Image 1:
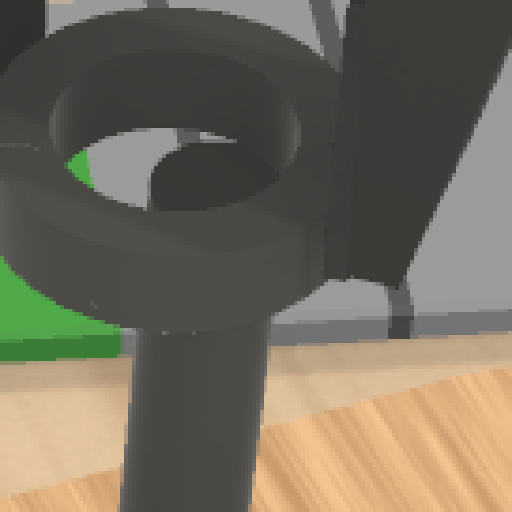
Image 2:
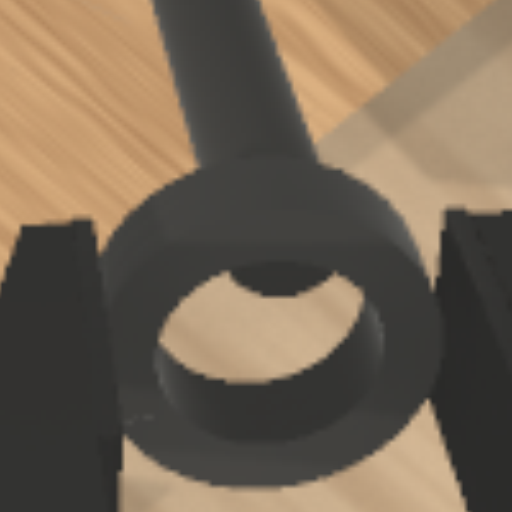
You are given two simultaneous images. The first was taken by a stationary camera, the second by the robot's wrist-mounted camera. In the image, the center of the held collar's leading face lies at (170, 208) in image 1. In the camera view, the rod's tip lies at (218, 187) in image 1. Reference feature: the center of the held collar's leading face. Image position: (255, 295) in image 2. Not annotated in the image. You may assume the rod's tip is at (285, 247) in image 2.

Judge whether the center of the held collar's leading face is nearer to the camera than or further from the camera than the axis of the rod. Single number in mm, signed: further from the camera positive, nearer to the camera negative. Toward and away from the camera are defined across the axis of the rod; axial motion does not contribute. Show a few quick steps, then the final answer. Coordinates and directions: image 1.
Image 1: leading end at (170, 208), rod at (218, 187)
Image 2: leading end at (255, 295), rod at (285, 247)
Let g be the gap along the axis, d the offset away from image 1's camera, and s the offset to the right in image 1
s ≈ -2.8 mm
In image 1 it looks -1.5 mm out along the axis: 0.74 g + 0.67 d = -1.5
In image 2 it looks 2.5 mm out along the axis: 0.62 g - 0.78 d + 0.04 s = 2.5
Solving: g = 0.6 mm, d = -2.9 mm
=> -2.9
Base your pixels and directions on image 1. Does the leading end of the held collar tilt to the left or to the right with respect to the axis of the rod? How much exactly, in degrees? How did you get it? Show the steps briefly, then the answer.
Leading end at (170, 208)
10 mm back along its center line: (177, 81)
If it were straight, that would be at (182, 84)
The difference has a component of 5.1 px to the left
At about 16.81 px/mm, that's 5.1 / 16.81 = 0.3 mm
Its tail end leans asin(0.3 / 10) = 2° that way, so its leading end points to the right
=> Right, 2°
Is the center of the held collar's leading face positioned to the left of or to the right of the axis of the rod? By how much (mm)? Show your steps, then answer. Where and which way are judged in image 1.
Leading end at (170, 208), rod at (218, 187)
Gap along the axis ≈ 0.6 mm
Pushed straight on, it lands at (169, 215)
Its miss has a component of 46.1 px to the left
Scale that way ≈ 16.34 px/mm
Offset = 46.1 / 16.34 = 2.8 mm
=> Left, 2.8 mm
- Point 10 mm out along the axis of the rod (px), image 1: (231, 64)
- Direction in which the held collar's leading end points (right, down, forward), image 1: [-0.01, 0.68, 0.73]
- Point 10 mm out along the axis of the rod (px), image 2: (316, 342)
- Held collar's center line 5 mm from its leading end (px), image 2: (266, 341)
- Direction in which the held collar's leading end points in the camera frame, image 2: [-0.04, -0.43, 0.90]
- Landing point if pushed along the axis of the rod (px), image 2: (253, 290)
